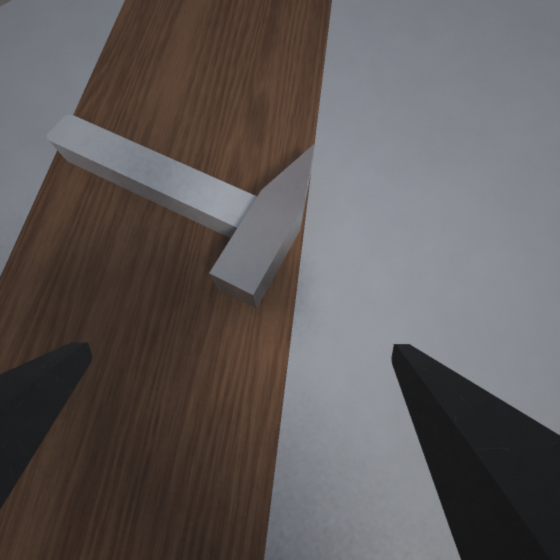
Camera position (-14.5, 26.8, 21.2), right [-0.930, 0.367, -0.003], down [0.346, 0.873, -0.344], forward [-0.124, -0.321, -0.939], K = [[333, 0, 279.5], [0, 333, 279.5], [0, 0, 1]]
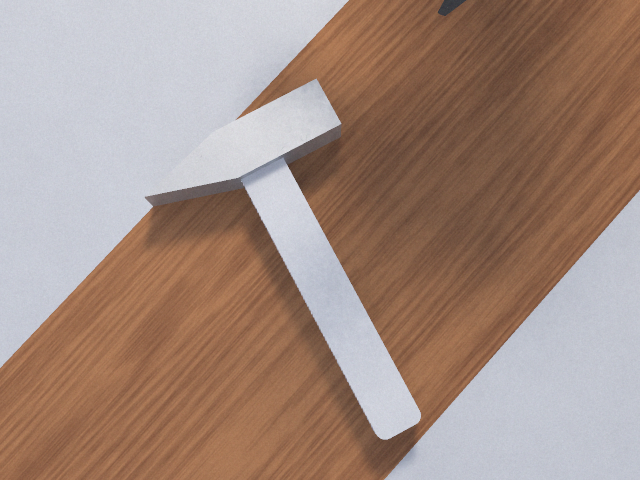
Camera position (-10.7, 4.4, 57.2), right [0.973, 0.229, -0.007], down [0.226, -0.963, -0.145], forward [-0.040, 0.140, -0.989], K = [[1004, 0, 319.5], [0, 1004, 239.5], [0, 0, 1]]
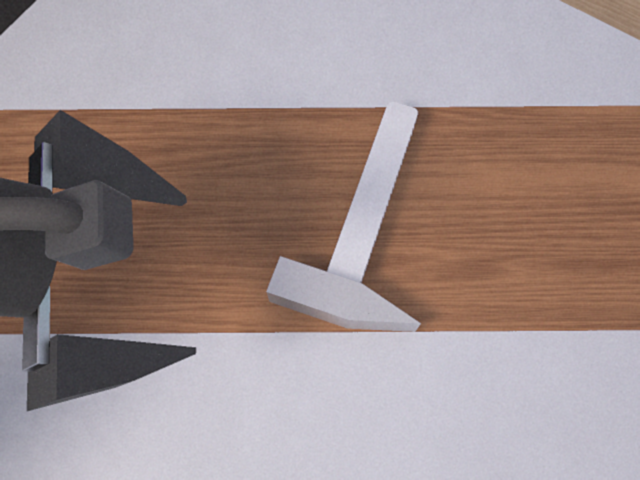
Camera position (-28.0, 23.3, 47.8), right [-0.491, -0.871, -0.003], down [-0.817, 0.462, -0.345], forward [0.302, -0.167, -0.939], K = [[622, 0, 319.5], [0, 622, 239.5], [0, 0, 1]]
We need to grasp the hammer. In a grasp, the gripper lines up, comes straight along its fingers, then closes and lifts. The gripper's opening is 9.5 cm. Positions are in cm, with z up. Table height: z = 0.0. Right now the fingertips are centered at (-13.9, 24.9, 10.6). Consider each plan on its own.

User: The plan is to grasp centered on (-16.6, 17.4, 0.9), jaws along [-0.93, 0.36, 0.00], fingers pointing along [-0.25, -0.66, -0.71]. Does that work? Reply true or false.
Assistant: true

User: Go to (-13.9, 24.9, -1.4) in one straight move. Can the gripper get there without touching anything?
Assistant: No

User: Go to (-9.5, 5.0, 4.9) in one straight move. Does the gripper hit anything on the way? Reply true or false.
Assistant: false

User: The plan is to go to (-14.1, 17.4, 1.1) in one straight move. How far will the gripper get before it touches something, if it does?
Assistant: All the way
